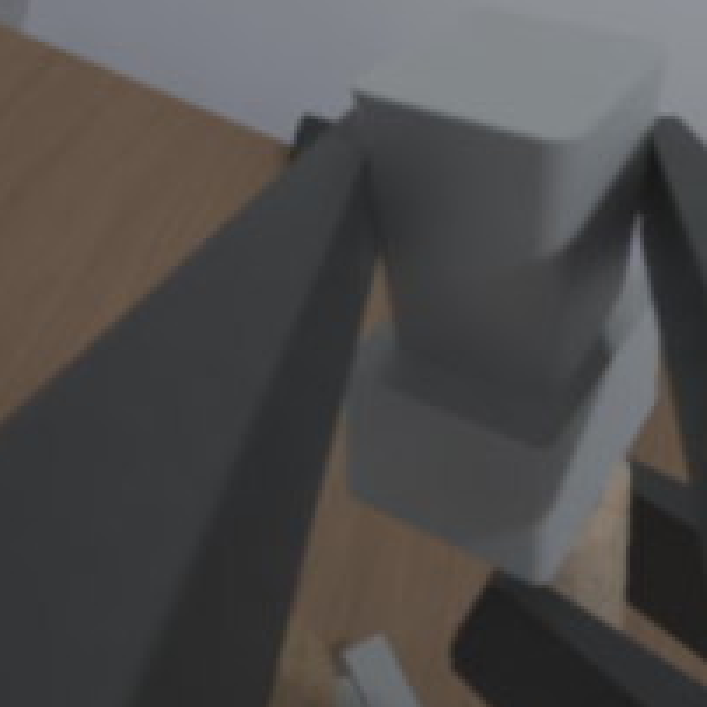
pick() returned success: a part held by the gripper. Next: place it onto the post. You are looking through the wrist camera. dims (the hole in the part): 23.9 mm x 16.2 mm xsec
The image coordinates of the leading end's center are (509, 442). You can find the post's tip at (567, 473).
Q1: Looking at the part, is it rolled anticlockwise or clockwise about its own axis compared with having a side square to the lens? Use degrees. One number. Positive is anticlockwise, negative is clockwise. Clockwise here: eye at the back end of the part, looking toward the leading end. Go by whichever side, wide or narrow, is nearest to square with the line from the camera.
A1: -27
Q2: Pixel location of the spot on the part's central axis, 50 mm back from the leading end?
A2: (516, 68)
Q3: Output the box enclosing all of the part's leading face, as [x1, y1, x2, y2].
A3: [338, 332, 659, 592]
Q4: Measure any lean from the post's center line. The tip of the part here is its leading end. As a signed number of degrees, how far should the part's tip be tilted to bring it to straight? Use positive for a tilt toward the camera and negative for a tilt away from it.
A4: +3°
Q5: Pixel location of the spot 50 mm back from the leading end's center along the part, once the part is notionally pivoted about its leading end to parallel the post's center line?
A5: (517, 59)
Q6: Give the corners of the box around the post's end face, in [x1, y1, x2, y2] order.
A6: [518, 429, 615, 524]
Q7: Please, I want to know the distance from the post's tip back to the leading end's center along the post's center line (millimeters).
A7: 12 mm
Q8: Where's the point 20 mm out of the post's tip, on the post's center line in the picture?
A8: (572, 339)
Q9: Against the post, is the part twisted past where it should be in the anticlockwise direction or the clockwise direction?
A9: clockwise
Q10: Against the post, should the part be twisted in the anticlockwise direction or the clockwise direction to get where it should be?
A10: anticlockwise
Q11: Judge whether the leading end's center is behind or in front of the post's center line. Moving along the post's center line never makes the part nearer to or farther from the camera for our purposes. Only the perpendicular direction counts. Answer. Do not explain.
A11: in front
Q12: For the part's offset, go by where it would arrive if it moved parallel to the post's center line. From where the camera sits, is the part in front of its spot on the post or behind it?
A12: in front
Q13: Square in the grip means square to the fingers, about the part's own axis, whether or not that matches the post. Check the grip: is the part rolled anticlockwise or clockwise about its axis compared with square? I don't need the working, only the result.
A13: clockwise
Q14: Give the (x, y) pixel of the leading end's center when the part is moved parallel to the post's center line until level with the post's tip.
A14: (507, 525)
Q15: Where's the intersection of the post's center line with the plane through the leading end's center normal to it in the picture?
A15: (570, 395)
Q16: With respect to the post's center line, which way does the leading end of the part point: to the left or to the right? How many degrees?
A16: 0°
